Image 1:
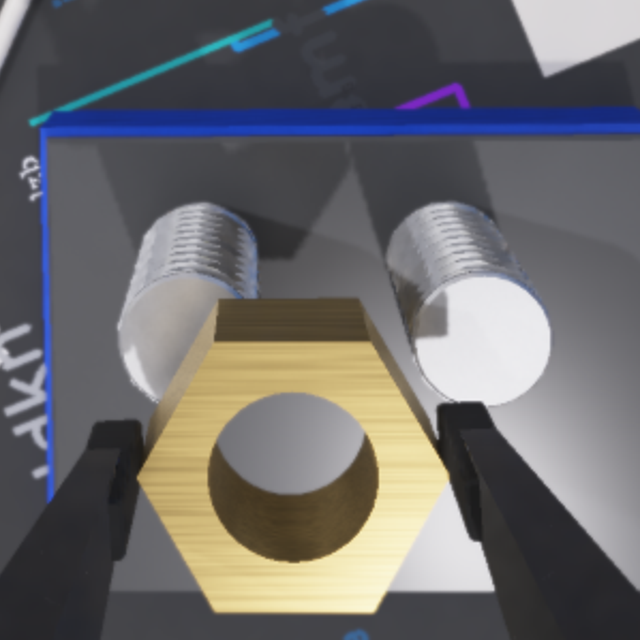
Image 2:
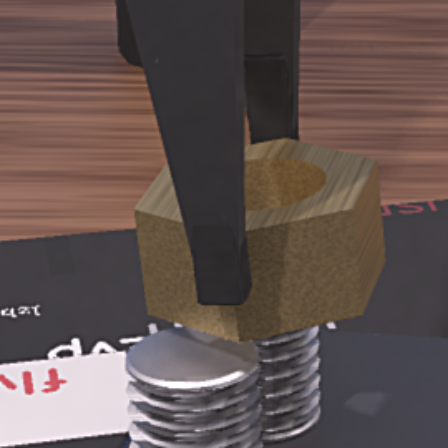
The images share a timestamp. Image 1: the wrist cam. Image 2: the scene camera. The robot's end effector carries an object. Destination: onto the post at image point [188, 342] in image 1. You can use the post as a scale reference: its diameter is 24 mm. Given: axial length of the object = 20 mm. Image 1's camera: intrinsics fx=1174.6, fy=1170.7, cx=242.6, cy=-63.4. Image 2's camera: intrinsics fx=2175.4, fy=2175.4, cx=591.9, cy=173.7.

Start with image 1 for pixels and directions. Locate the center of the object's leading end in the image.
[289, 418]
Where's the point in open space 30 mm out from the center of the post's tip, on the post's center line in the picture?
[175, 434]
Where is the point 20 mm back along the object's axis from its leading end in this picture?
[293, 476]
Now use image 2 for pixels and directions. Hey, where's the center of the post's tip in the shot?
[192, 353]
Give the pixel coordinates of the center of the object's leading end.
[269, 288]
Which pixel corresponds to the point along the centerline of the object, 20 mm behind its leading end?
[258, 186]
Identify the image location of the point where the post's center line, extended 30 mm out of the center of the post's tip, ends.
[184, 195]
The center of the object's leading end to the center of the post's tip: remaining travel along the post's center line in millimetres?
5.5 mm
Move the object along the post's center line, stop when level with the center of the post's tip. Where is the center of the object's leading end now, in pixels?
[270, 316]
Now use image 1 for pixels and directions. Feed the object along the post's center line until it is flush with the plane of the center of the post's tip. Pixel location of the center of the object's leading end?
[288, 401]
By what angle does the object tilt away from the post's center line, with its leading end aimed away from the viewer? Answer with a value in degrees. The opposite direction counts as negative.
4
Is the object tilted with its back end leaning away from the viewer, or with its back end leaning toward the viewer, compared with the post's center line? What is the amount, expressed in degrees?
toward, 4 degrees
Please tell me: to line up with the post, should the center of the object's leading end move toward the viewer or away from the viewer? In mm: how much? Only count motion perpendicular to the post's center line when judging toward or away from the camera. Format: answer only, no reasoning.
toward, 9.3 mm
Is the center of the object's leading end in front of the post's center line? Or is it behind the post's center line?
behind
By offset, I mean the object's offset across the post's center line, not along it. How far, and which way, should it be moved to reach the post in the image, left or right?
16.7 mm left
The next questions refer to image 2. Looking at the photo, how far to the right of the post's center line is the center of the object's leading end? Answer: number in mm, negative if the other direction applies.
13.9
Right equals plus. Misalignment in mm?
13.9 mm
